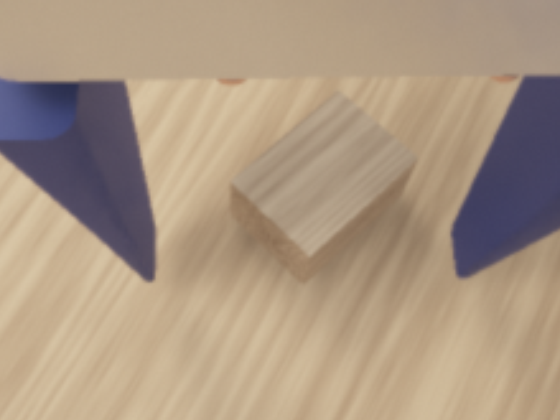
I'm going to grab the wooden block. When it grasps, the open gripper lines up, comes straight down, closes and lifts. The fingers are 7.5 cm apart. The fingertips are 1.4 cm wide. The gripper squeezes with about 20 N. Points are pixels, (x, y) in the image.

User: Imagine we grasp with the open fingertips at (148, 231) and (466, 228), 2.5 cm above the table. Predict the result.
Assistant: The fingers miss it, and close on air.
